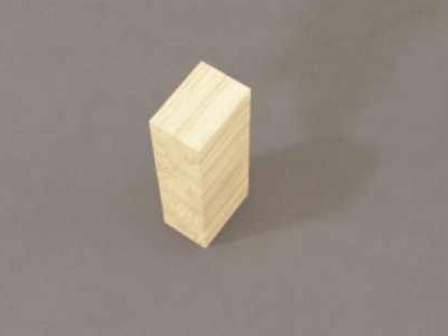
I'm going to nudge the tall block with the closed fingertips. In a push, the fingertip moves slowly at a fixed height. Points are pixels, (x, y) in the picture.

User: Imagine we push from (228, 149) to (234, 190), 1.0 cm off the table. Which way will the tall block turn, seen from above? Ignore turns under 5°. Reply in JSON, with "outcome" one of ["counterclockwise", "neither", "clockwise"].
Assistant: {"outcome": "clockwise"}
